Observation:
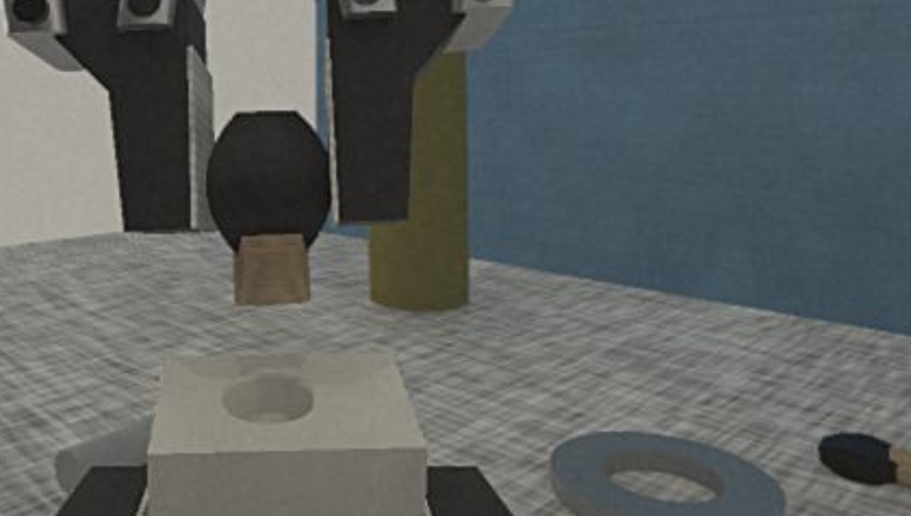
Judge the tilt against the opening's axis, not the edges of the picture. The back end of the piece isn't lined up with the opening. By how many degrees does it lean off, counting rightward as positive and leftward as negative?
-3°

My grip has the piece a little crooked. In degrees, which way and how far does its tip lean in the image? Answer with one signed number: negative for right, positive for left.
-3°

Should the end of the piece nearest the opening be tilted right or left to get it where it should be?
left

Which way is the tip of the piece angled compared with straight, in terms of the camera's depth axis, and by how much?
Toward the camera, 21°

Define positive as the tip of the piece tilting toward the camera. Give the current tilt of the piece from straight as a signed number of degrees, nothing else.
21

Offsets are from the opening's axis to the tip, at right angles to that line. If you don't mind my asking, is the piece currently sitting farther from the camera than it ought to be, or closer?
farther

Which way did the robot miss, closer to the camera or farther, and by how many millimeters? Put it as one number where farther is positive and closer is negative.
+4.2 mm

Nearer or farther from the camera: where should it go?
nearer
